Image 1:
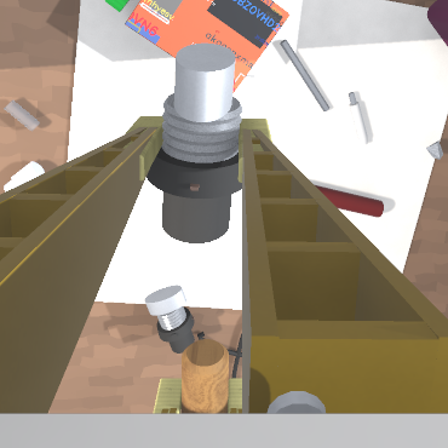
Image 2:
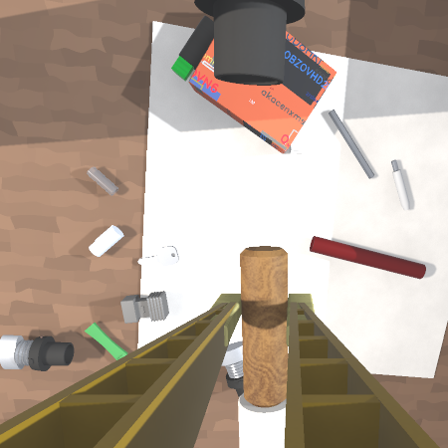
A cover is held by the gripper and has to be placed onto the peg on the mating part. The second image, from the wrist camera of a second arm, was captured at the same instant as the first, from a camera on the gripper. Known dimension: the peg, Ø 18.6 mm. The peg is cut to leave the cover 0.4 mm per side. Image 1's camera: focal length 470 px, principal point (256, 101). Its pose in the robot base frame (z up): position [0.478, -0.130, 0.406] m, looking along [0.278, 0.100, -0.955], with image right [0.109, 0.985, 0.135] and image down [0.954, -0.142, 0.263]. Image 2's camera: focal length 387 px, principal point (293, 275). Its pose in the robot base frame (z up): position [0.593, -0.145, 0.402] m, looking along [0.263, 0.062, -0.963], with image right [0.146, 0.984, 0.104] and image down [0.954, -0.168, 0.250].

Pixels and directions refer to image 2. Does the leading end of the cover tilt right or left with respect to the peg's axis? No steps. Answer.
left
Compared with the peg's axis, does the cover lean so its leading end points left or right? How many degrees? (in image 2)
left, 3°
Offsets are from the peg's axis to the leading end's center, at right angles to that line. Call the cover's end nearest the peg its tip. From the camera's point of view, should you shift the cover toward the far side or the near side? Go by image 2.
The far side
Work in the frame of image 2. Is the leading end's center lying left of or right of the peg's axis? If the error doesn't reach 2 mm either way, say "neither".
left
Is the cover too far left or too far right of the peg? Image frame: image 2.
left
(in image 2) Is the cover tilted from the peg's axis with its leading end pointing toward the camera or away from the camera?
away
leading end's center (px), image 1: (195, 223)
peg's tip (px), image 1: (205, 352)
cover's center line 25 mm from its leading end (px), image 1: (199, 159)
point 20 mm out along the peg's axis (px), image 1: (206, 307)
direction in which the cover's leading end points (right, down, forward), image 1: [-0.10, 0.94, 0.33]
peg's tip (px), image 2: (263, 248)
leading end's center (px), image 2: (249, 80)
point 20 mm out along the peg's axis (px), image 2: (262, 196)
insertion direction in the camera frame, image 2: [0.00, 0.98, 0.20]
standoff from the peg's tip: 58.5 mm
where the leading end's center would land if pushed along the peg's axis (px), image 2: (252, 251)
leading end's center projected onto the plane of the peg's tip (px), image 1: (194, 367)
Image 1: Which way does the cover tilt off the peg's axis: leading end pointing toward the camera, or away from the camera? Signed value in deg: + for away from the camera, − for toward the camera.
7
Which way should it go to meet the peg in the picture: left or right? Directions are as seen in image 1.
Right
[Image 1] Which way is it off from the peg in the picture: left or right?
Left
